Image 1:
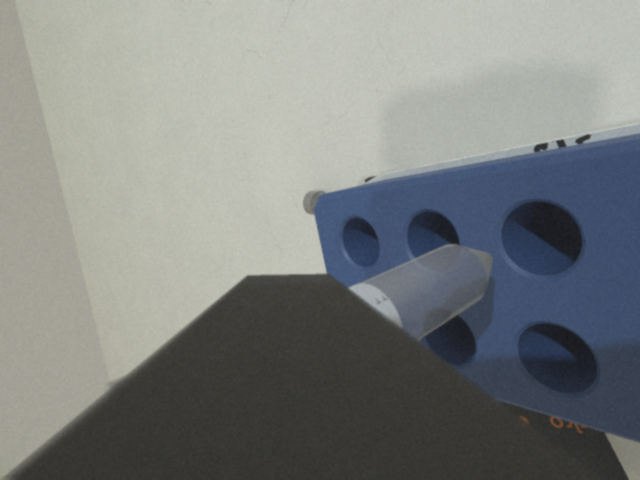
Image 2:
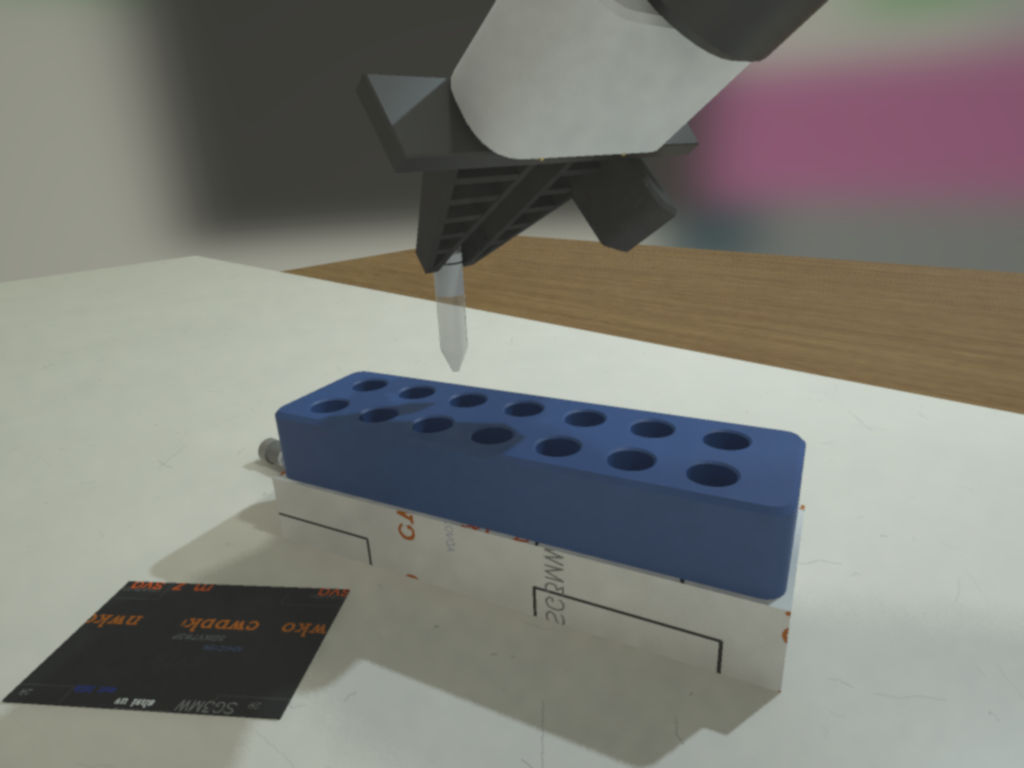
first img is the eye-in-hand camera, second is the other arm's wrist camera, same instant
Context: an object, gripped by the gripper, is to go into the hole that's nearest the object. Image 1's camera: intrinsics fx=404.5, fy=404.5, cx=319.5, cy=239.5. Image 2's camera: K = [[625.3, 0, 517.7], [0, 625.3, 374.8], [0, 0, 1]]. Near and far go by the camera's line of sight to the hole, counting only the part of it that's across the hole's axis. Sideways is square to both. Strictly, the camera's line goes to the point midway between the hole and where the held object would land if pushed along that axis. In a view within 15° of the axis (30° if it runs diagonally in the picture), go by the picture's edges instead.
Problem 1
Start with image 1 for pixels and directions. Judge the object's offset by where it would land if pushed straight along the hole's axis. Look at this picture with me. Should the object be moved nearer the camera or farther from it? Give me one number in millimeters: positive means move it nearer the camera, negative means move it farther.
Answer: +3.8 mm
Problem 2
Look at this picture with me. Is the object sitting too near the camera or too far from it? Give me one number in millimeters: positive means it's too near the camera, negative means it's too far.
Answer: -3.8 mm
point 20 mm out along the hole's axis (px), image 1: [481, 271]
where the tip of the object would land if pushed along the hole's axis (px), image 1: [516, 243]
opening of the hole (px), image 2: [467, 399]
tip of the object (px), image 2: [455, 370]
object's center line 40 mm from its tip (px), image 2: [447, 266]
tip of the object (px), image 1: [485, 259]
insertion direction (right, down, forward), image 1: [0.76, -0.24, 0.60]
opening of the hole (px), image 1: [537, 240]
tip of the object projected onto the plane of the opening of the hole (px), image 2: [458, 398]
